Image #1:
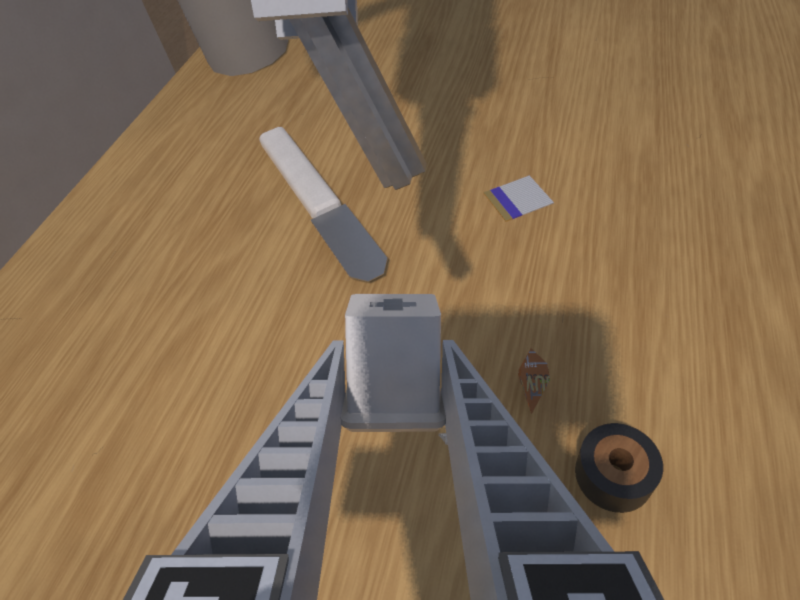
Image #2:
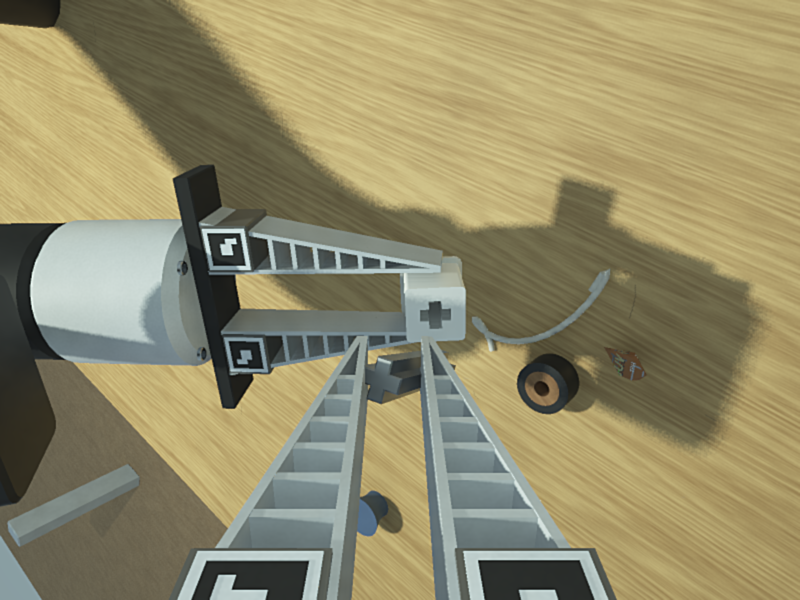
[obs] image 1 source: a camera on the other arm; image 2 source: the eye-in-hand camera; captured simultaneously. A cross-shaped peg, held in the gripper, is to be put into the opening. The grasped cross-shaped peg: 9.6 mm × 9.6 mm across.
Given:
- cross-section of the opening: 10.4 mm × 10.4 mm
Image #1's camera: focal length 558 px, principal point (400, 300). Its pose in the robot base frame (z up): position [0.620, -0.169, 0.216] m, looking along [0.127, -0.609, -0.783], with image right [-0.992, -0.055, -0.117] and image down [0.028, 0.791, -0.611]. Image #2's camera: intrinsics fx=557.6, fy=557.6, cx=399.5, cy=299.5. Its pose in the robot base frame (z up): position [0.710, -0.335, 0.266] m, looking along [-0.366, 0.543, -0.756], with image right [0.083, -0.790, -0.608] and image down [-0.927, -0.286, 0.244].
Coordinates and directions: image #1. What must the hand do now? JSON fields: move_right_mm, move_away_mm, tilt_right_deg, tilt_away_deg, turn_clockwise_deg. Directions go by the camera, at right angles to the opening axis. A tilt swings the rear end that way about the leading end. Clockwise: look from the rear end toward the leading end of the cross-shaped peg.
{"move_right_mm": -2.8, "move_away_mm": 0.8, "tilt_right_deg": 27, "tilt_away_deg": 21, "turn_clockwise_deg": -14}

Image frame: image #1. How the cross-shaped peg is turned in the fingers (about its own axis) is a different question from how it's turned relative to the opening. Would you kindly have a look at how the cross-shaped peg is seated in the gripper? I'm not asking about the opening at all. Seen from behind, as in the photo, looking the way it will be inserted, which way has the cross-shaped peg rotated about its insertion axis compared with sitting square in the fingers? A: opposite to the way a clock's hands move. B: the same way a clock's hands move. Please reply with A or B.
B

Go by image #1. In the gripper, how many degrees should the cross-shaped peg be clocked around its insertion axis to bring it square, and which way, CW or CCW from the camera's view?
16° CCW
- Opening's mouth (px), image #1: (393, 304)
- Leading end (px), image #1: (406, 177)
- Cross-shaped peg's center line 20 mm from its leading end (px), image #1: (359, 89)
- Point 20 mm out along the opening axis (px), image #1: (392, 214)
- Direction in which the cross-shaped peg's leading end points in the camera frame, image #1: [0.45, 0.73, 0.51]
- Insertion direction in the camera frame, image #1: [0.00, 0.97, 0.24]
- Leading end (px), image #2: (439, 366)
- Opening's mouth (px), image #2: (435, 315)
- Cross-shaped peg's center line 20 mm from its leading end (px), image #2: (418, 370)
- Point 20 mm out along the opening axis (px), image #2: (440, 344)
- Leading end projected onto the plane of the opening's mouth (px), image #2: (433, 322)
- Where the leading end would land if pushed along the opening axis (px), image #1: (405, 305)
